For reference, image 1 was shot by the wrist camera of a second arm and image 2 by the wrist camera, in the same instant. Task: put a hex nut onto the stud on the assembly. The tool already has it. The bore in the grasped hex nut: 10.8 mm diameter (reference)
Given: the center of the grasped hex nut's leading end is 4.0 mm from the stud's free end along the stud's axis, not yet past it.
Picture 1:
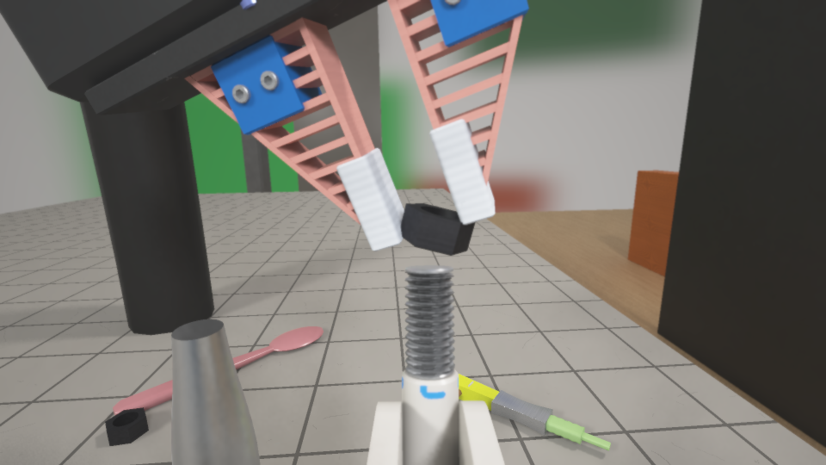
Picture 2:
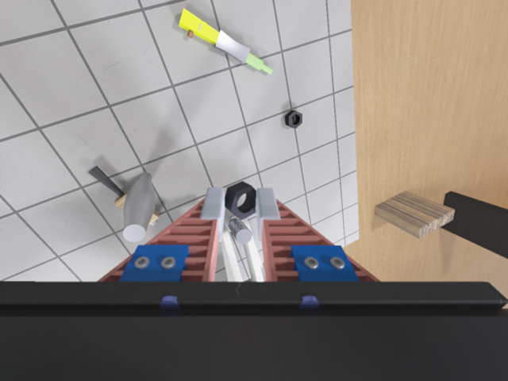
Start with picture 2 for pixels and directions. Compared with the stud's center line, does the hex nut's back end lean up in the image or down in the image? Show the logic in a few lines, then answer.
Leading end at (237, 197)
10 mm back along its center line: (248, 204)
If it were straight, that would be at (242, 201)
The difference has a component of 3.0 px down in the image
At about 2.0 px/mm, that's 3.0 / 2.0 = 1.5 mm
Its back end leans asin(1.5 / 10) = 9° that way, so its leading end points up in the image
Answer: Down
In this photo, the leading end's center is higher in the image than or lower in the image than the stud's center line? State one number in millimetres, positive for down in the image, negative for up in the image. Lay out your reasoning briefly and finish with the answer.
Leading end at (237, 197), stud at (244, 236)
Gap along the axis ≈ 4.0 mm
Pushed straight on, it lands at (235, 196)
Its miss has a component of 41.3 px up in the image
Scale that way ≈ 1.73 px/mm
Offset = 41.3 / 1.73 = 23.9 mm
Answer: -23.9
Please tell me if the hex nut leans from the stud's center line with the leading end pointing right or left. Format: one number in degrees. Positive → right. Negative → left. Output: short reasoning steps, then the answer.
Leading end at (237, 197)
10 mm back along its center line: (248, 204)
If it were straight, that would be at (242, 201)
The difference has a component of 5.9 px right
At about 1.97 px/mm, that's 5.9 / 1.97 = 3.0 mm
Its back end leans asin(3.0 / 10) = 17° that way, so its leading end points left
Answer: -17
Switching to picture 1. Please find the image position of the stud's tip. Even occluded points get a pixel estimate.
(429, 267)
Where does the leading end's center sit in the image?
(432, 243)
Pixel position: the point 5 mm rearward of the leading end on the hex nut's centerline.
(437, 225)
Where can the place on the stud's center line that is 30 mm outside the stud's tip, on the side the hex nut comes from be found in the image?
(428, 115)
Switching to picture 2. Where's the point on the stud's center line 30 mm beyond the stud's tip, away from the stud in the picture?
(263, 262)
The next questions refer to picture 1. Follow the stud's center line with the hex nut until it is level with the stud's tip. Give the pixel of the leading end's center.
(432, 258)
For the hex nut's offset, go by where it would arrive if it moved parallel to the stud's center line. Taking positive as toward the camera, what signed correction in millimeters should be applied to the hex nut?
+24.4 mm
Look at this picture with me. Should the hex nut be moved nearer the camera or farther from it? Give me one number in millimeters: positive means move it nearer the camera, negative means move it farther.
+24.4 mm
